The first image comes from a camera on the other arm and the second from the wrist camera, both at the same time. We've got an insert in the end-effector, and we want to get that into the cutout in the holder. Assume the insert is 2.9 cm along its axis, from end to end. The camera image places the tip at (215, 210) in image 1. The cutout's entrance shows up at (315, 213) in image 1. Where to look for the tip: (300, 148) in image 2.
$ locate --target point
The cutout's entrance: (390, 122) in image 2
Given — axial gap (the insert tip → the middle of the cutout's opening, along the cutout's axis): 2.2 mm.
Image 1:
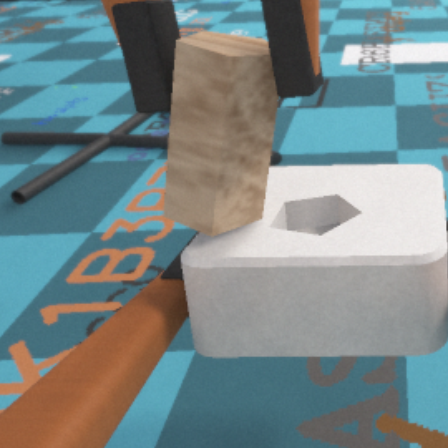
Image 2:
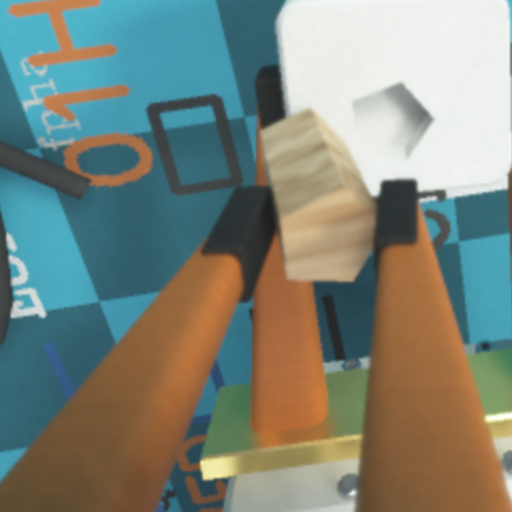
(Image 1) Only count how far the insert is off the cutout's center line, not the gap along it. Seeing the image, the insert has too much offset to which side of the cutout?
The left
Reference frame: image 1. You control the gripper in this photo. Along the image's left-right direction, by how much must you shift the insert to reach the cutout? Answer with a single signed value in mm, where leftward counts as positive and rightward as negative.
-16.3 mm
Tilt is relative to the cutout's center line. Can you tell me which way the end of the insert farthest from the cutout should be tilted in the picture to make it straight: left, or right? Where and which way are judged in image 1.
Left
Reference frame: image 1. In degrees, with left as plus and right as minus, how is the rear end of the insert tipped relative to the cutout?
-12°
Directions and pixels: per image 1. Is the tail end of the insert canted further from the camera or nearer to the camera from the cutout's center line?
nearer
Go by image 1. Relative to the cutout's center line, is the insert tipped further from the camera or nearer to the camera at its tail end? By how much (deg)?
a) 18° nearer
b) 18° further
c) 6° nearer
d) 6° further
c
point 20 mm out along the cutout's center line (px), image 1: (306, 102)
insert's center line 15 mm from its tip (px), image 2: (314, 189)
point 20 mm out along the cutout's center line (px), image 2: (396, 174)
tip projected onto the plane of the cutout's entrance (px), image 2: (301, 143)
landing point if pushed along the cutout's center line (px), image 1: (216, 221)
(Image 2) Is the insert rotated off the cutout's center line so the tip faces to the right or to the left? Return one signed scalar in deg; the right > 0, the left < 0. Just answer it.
-13
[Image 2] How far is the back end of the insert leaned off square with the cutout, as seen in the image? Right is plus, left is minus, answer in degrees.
13°
